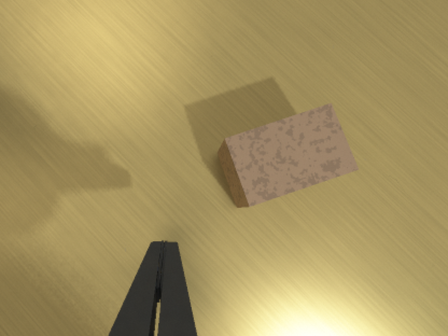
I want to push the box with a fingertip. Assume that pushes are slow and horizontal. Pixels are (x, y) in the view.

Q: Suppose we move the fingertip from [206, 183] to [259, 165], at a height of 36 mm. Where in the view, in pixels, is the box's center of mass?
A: [279, 160]

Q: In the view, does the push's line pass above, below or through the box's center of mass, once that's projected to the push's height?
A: Through it

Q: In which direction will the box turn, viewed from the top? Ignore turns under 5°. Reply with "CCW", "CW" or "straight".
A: straight
